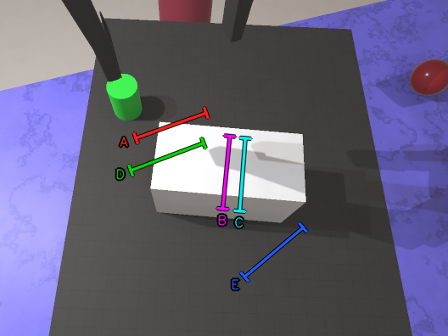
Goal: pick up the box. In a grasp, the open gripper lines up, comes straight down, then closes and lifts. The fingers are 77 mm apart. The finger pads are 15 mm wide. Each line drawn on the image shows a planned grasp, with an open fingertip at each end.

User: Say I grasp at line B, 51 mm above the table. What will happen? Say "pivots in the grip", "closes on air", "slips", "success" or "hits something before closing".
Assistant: success
